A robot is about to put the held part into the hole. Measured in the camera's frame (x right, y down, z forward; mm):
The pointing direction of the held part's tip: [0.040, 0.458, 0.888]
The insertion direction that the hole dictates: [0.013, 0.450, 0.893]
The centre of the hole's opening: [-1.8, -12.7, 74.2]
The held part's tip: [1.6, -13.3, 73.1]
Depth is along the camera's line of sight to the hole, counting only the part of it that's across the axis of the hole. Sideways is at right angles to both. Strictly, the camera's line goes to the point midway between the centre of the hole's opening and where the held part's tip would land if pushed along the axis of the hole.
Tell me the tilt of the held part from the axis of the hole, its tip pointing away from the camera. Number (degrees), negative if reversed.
-1
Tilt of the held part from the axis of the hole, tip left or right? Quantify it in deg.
2° right
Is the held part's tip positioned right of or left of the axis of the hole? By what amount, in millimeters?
3 mm right
